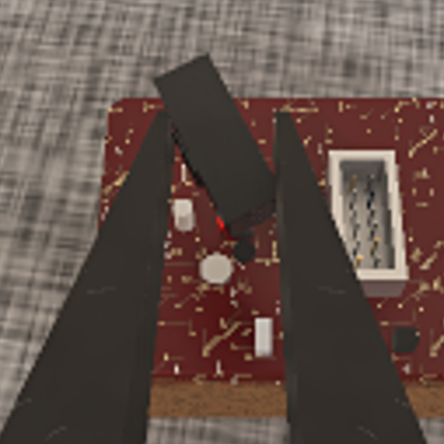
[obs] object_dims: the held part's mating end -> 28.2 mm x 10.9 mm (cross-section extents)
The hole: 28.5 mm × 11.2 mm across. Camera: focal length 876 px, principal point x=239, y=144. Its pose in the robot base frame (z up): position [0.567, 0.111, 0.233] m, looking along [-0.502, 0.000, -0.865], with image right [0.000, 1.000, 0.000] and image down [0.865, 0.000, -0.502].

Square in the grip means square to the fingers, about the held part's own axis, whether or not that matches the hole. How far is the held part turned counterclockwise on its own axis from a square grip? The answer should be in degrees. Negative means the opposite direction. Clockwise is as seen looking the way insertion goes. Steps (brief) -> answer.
Across its leading end, its midline runs from x=199, y=179 to x=246, y=155
Square in the fingers, that would run from x=196, y=167 to x=249, y=167
So it's rolled about 27° counterclockwise
Answer: 27

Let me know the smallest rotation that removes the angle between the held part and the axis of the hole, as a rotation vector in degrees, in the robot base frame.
[-1, -17, 0]

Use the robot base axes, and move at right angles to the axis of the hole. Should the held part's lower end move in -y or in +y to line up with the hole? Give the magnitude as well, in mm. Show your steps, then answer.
Move right ≈ 32.6 mm, along [0.15, 0.99, 0.00]
Move away from the camera ≈ 6.2 mm, along [-0.99, 0.15, 0.00]
y: 32.6 × 0.99 + 6.2 × 0.15 = 33.2 mm
Answer: 33.2 mm +y

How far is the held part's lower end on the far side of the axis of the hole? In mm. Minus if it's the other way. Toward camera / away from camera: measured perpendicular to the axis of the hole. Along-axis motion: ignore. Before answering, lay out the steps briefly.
Leading end at x=223, y=167, hole at x=366, y=212
Gap along the axis ≈ 24.2 mm
Pushed straight in, it lands at x=224, y=217
Its miss has a component of 24.0 px towards the camera
Scale that way ≈ 3.88 px/mm
Offset = 24.0 / 3.88 = 6.2 mm
Answer: -6.2

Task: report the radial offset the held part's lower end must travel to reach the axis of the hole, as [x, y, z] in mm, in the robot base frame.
[-1.3, 33.1, 0.0]

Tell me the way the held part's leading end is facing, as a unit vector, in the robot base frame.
[-0.29, 0.02, -0.96]

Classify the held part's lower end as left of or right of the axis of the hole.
left

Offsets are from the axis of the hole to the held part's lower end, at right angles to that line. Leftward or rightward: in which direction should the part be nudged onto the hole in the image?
Rightward

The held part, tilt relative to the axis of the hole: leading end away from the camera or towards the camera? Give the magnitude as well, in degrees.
17° away

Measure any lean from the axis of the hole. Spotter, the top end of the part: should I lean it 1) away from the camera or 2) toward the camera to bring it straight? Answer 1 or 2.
1

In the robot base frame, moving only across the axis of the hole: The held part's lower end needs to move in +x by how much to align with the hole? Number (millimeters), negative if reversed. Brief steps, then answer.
Move right ≈ 32.6 mm, along [0.15, 0.99, 0.00]
Move away from the camera ≈ 6.2 mm, along [-0.99, 0.15, 0.00]
x: 32.6 × 0.15 + 6.2 × -0.99 = -1.2 mm
Answer: -1.2

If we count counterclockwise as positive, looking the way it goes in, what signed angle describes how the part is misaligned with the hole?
27°

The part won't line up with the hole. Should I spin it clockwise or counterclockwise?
Spin it 27° clockwise.

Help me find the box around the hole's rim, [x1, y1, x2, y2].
[339, 158, 396, 269]

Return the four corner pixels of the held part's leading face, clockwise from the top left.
x=169, y=121, x=215, y=98, x=277, y=215, x=230, y=239

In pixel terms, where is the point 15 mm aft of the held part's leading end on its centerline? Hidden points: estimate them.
x=219, y=151

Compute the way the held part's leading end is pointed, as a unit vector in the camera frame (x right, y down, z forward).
[0.02, 0.23, 0.97]

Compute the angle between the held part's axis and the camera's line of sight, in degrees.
12

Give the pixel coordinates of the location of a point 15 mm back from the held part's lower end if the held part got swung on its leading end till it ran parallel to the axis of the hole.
x=221, y=130
